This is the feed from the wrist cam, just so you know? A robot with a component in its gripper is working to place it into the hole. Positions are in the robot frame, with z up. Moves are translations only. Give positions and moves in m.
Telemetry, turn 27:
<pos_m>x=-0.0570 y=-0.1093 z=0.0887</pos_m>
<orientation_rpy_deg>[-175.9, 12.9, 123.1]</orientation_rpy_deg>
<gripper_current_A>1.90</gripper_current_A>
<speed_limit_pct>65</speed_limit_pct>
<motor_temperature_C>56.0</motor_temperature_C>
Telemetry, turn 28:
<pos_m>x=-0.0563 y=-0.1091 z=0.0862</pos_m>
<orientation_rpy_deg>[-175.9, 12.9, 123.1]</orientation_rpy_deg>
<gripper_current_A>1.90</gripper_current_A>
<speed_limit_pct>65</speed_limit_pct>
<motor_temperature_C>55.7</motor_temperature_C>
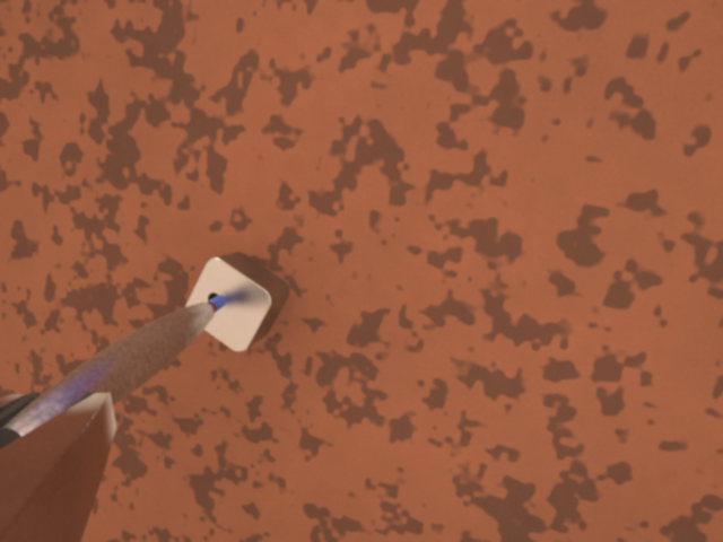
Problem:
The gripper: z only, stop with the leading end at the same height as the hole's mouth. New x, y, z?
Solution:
x=-0.0563 y=-0.1091 z=0.0858

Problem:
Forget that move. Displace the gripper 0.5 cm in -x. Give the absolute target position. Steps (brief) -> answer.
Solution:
Now at x=-0.0563 y=-0.1091 z=0.0862
Move by x=-0.0050 y=0.0000 z=0.0000
x: -0.0563 - 0.0050 = -0.0613
y: -0.1091 + 0.0000 = -0.1091
z: 0.0862 + 0.0000 = 0.0862
Final answer: x=-0.0613 y=-0.1091 z=0.0862

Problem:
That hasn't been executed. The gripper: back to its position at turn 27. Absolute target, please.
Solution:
x=-0.0570 y=-0.1093 z=0.0887
